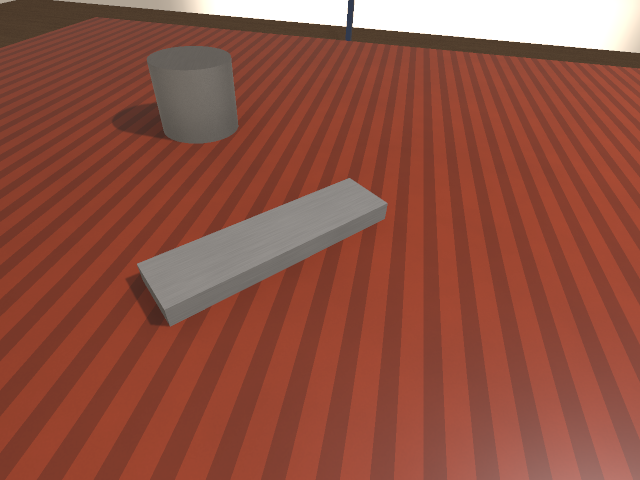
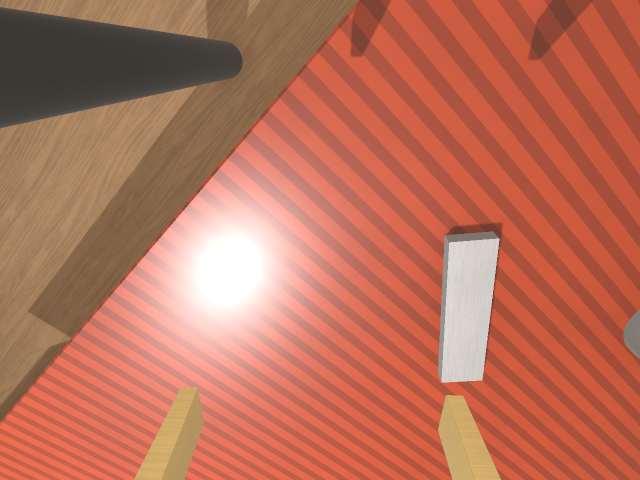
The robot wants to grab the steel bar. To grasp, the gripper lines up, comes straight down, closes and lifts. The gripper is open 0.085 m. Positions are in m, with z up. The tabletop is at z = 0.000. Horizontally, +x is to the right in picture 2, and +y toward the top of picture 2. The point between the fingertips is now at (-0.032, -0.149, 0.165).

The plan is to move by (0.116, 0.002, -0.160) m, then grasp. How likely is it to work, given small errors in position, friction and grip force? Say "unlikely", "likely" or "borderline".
unlikely

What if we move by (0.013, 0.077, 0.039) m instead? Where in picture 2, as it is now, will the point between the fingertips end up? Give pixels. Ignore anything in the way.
(393, 287)

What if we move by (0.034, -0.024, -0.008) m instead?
(405, 437)

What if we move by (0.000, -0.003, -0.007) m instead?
(321, 399)

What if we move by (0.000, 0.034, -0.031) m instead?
(322, 280)
